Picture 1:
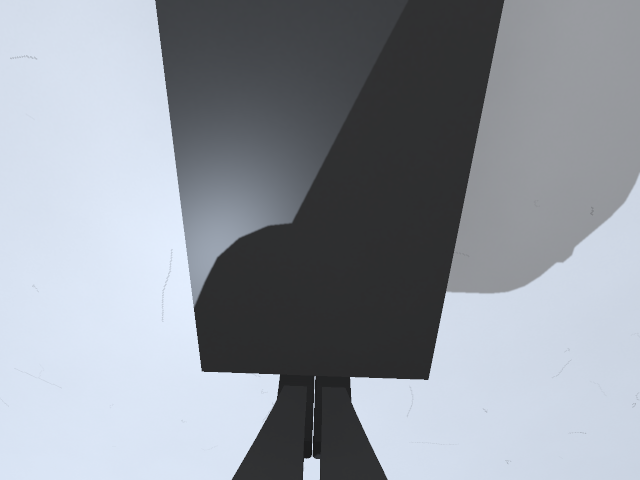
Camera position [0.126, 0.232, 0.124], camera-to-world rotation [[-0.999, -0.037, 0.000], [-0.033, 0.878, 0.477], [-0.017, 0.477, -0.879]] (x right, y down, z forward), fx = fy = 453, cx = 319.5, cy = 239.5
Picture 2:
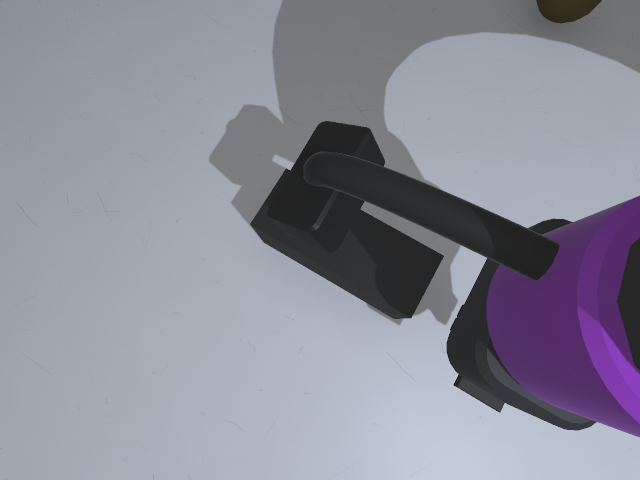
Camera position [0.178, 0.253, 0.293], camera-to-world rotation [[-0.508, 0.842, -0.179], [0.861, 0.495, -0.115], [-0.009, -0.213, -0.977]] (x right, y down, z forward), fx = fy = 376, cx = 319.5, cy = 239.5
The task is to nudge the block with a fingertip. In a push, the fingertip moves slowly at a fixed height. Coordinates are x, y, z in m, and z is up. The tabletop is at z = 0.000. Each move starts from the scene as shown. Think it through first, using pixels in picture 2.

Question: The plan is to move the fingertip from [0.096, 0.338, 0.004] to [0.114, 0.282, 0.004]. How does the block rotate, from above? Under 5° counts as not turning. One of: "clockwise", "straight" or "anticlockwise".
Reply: Center of mass: [343, 248]
Path: [473, 284] to [397, 268]
Looking along the push, its line passes 0.001 m left of the center of mass.
That leaves almost no lever to turn it.
Answer: straight

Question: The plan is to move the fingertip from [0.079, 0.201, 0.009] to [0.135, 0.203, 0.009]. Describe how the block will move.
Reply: Center of mass: [343, 248]
Path: [329, 178] to [295, 238]
Looking along the push, its line passes 0.037 m right of the center of mass.
Pushing on the right turns it counterclockwise.
Answer: It slides, and turns counterclockwise by about 40° (seen from above).

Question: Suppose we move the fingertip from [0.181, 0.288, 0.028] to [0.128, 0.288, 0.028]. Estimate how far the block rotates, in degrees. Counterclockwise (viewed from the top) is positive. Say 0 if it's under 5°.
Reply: Center of mass: [343, 248]
Path: [365, 352] to [401, 285]
Looking along the push, its line passes 0.048 m right of the center of mass.
Pushing on the right turns it counterclockwise.
Answer: 24
